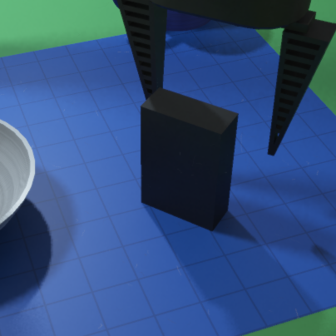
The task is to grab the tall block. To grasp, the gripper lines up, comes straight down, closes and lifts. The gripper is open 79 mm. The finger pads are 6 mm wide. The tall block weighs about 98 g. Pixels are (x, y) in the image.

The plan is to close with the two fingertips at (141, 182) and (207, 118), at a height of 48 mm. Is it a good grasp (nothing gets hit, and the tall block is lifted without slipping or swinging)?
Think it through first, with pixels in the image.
Way in: clear.
The fingers overlap it by 34 mm from their tips.
Width at the pads: 24 mm
Once gripped, the pads press on it head-on.
Weight: about 98 g
Center of mass: (186, 160), 8 mm horizontally from the middle of where it's gripped
The pads can hold that.
Answer: Yes
